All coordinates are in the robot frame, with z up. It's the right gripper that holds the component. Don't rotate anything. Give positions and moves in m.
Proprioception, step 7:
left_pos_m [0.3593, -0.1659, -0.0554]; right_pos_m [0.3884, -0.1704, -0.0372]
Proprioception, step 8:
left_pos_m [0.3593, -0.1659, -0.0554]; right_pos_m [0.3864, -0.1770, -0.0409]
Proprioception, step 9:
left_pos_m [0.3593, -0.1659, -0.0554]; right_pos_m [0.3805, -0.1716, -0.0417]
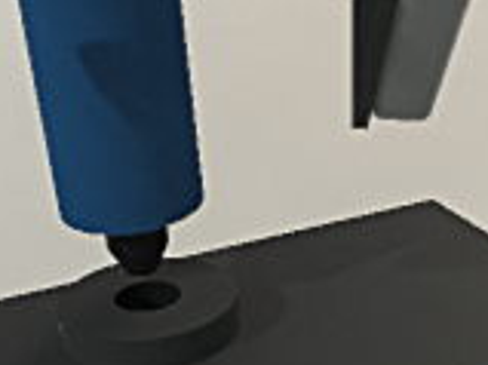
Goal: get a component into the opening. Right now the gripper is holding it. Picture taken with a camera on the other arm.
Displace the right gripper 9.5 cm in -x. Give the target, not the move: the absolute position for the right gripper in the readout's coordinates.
[0.2855, -0.1716, -0.0417]
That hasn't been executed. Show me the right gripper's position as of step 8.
[0.3864, -0.1770, -0.0409]
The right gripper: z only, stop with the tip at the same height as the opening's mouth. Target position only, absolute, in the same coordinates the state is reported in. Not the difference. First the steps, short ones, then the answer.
Now at [0.3805, -0.1716, -0.0417]
Move by [0.0000, 0.0000, -0.0016]
x: 0.3805 + 0.0000 = 0.3805
y: -0.1716 + 0.0000 = -0.1716
z: -0.0417 - 0.0016 = -0.0433
Final answer: [0.3805, -0.1716, -0.0433]
